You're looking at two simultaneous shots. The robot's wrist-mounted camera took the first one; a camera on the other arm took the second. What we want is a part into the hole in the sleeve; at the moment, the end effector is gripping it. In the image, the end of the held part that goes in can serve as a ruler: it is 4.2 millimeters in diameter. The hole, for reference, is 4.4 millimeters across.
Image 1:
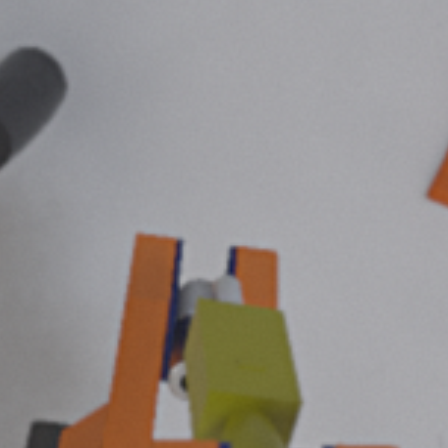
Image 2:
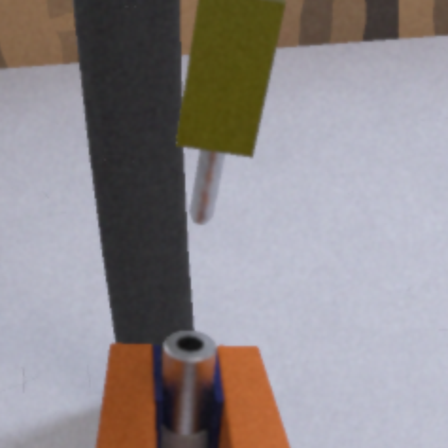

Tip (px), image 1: (225, 283)
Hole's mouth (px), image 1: (192, 383)
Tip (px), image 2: (200, 221)
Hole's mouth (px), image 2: (190, 343)
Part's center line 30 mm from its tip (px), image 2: (233, 37)
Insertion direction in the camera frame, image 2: [-0.02, 0.78, 0.63]
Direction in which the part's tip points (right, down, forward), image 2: [-0.13, 0.79, 0.61]
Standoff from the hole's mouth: 8 mm
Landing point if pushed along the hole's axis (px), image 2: (196, 264)
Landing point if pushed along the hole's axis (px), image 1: (227, 254)

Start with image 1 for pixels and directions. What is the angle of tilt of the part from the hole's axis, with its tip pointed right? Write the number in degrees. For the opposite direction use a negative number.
-6

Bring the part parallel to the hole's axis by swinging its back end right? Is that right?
No

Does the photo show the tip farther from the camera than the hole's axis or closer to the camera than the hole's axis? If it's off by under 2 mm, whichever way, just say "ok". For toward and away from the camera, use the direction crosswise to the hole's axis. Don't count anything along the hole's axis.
Closer

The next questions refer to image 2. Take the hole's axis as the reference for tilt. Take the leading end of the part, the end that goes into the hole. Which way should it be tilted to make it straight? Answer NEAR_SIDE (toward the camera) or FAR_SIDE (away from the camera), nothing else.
FAR_SIDE

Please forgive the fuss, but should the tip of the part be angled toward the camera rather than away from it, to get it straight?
No
